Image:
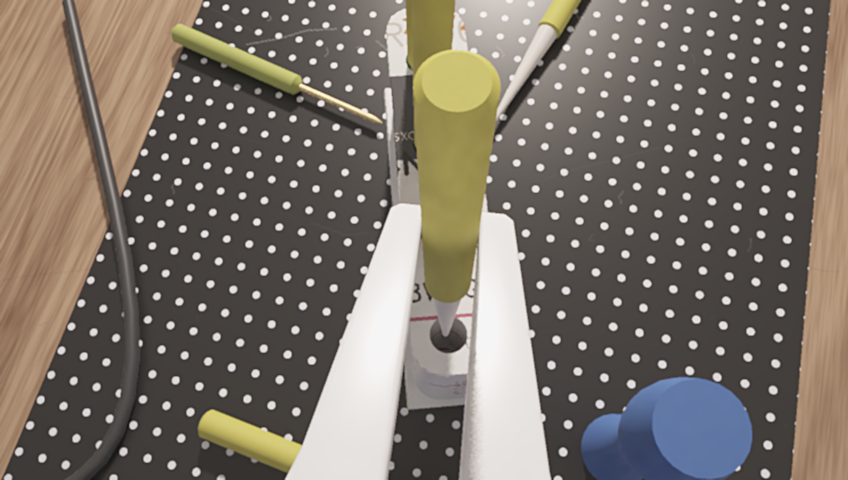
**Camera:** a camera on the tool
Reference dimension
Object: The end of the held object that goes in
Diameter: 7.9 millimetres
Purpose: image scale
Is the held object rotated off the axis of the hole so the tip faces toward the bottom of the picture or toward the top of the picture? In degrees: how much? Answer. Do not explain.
1° down
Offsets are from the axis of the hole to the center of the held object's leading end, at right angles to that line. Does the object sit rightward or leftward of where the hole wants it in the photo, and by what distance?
Leftward, 1.1 mm
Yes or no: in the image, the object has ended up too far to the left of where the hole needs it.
Yes
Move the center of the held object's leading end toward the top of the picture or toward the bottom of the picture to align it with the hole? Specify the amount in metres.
0.0012 m up
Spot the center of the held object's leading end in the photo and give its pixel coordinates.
x=445, y=333
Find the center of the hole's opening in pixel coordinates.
x=448, y=334
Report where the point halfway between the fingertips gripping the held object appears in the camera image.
x=451, y=215
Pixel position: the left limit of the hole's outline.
x=429, y=334
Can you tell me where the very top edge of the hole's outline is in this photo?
x=448, y=315
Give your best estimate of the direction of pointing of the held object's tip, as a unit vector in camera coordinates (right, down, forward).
[0.02, 0.35, 0.94]
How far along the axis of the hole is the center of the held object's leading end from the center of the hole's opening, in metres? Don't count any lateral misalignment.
Can't tell exactly when looking along the axis: probably 0.0000 to 0.0150 m. A side view would help.
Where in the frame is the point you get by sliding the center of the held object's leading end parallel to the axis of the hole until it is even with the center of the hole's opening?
x=444, y=338
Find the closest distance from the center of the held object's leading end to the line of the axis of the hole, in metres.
0.0016
